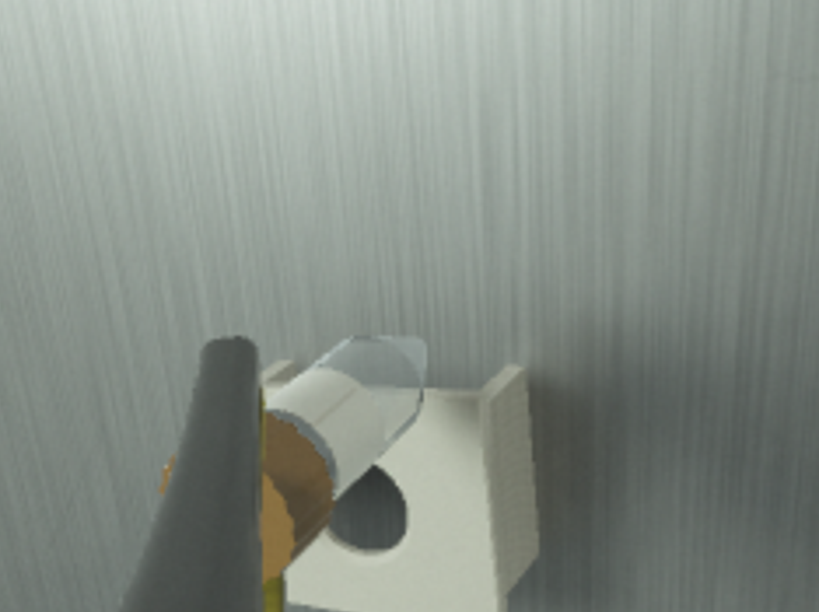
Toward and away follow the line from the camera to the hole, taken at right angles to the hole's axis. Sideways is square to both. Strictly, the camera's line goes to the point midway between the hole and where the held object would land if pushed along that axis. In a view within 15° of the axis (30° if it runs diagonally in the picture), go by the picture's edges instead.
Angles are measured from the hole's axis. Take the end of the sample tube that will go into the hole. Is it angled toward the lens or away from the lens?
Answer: Toward the lens

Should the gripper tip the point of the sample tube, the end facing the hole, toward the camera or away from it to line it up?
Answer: Away from it

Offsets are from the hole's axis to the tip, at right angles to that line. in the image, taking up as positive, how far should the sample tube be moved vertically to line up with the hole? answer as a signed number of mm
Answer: -11 mm

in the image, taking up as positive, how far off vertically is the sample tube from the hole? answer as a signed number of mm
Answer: +11 mm

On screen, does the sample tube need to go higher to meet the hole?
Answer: No

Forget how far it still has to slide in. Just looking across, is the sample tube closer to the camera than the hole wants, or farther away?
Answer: closer

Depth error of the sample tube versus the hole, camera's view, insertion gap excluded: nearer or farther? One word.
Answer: nearer

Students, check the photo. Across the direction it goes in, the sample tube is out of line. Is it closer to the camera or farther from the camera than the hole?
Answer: Closer
